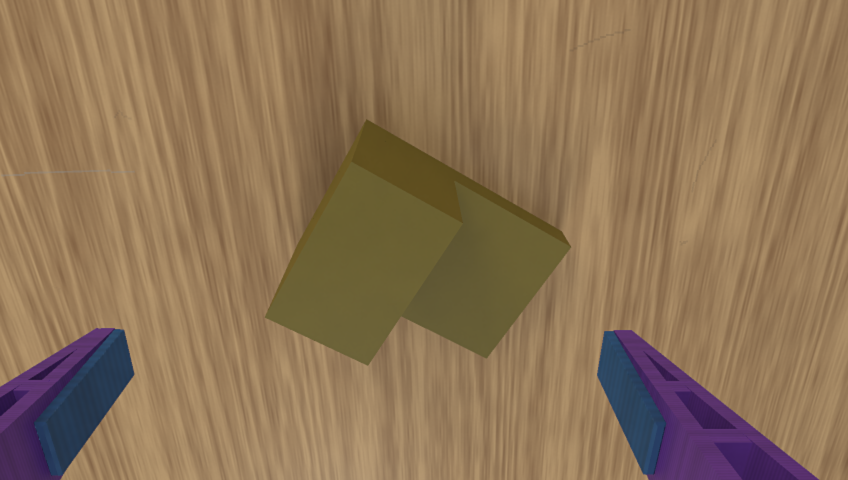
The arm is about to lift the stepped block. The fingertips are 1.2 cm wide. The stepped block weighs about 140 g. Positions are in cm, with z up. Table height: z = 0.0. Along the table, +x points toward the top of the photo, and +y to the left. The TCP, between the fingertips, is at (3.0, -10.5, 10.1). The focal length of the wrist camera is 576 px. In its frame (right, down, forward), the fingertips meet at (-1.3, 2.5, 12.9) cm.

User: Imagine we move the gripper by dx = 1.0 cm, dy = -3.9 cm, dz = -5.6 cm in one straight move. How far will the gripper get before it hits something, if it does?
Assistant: About 5.8 cm

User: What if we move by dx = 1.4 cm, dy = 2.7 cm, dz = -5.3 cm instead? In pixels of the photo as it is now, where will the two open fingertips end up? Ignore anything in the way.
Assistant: (109, 207) and (463, 209)

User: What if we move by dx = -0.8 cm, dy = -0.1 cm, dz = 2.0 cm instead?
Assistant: (95, 445) and (627, 445)

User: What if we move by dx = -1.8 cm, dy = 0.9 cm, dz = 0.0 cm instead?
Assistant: (109, 417) and (554, 417)

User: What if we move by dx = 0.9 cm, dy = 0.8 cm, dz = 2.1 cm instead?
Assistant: (21, 378) and (594, 379)

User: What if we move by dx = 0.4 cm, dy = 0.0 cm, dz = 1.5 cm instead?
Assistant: (91, 378) and (624, 379)
